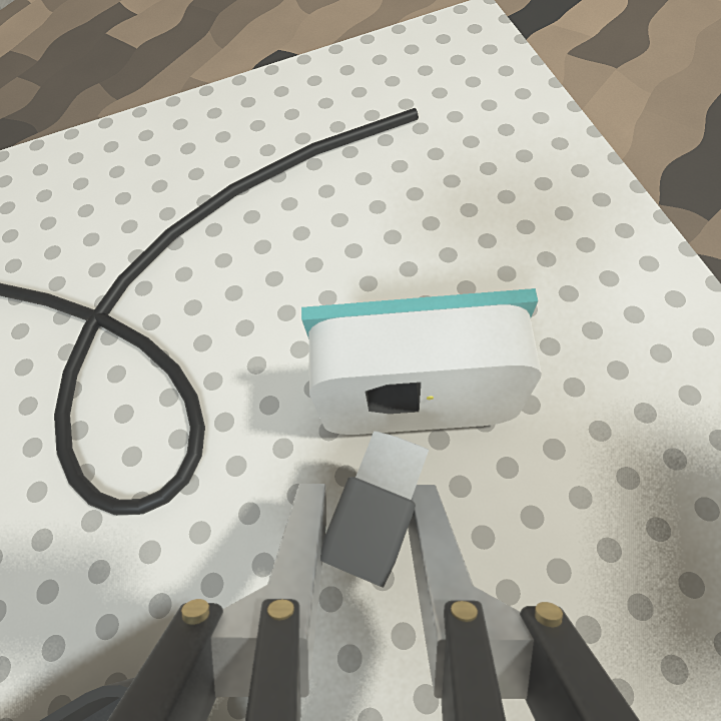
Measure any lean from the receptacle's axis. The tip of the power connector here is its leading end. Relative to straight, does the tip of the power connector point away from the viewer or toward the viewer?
toward
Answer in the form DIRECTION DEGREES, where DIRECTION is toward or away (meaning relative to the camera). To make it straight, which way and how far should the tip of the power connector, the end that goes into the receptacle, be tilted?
away 4
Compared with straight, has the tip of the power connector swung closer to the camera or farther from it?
closer
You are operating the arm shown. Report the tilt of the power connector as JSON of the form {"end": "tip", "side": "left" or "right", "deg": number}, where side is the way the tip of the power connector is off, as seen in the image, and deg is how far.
{"end": "tip", "side": "right", "deg": 25}
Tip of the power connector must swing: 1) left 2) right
1
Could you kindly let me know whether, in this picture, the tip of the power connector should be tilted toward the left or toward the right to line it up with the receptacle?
The tip should be tilted toward the left.
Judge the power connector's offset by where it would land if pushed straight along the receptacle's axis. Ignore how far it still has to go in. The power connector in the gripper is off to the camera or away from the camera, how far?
To the camera, 2 mm.
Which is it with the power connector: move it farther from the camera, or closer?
Move it farther from the camera, 2 mm.
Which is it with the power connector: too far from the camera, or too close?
Too close to the camera, 2 mm.
